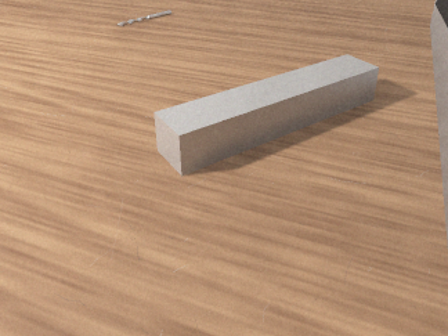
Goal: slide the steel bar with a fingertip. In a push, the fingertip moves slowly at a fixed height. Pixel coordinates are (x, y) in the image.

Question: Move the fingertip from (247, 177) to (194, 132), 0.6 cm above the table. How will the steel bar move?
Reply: It slides, and turns clockwise by about 20° (seen from above).
